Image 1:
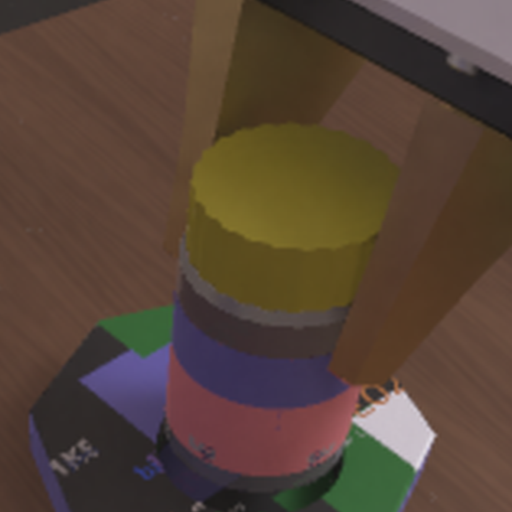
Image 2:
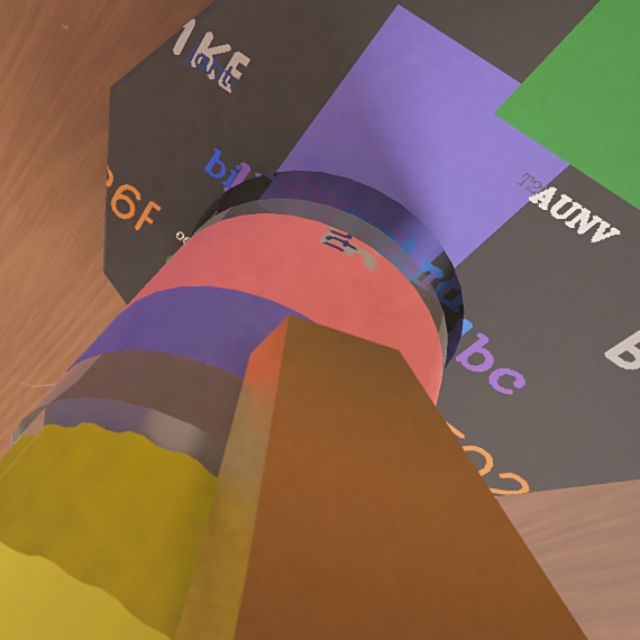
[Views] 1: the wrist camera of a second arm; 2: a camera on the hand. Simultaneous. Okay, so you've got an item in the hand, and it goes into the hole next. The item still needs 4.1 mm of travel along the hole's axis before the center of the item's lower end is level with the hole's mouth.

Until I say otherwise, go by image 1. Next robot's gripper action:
It's lined up and straight, so push it straight in.
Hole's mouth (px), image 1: (250, 446)
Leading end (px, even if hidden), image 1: (253, 431)
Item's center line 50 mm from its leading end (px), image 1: (292, 216)
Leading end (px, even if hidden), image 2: (302, 314)
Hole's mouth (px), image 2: (310, 298)
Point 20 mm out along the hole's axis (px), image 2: (263, 384)
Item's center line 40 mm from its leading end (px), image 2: (176, 543)
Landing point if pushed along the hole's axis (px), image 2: (310, 299)
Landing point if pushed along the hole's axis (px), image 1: (250, 446)
